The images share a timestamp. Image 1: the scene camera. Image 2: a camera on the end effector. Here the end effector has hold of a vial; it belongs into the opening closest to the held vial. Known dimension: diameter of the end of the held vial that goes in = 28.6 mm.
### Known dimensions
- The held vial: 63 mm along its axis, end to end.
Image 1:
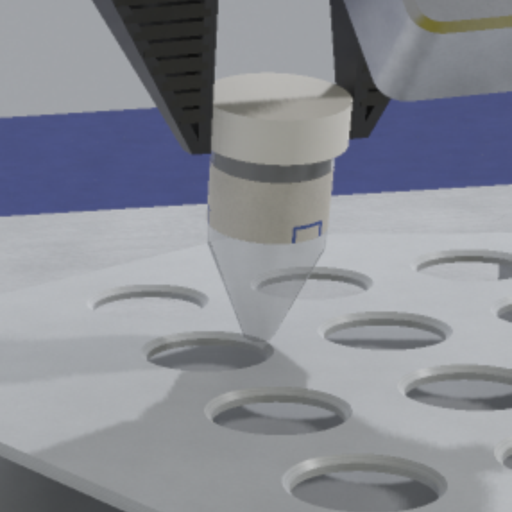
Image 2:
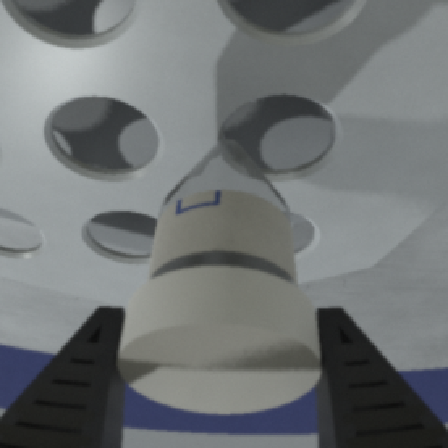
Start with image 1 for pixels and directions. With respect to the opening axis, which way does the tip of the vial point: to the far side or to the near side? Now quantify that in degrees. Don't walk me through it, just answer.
8° to the far side

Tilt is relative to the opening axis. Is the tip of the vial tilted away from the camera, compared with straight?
Yes
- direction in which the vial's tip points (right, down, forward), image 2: [0.02, -0.57, 0.82]
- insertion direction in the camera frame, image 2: [0.00, -0.69, 0.72]

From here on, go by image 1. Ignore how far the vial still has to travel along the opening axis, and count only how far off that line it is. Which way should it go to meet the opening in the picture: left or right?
Left

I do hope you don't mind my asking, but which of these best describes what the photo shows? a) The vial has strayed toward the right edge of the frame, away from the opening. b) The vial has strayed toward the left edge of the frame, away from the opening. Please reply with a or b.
a
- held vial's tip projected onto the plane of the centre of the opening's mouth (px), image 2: (227, 144)
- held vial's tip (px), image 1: (258, 336)
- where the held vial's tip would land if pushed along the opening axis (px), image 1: (258, 343)

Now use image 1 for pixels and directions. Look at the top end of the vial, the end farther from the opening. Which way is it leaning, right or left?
Right

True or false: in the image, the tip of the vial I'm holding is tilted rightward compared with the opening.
False
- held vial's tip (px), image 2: (227, 150)
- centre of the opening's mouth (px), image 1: (206, 350)
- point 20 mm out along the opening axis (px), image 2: (286, 203)
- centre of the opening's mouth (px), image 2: (280, 141)

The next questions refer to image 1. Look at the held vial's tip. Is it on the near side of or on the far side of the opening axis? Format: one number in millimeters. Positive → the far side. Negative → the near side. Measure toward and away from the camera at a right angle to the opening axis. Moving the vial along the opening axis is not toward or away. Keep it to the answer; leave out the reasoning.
5.6

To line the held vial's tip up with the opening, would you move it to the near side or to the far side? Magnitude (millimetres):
5.6 mm to the near side

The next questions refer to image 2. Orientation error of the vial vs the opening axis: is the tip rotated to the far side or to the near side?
far side

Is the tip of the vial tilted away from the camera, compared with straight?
Yes
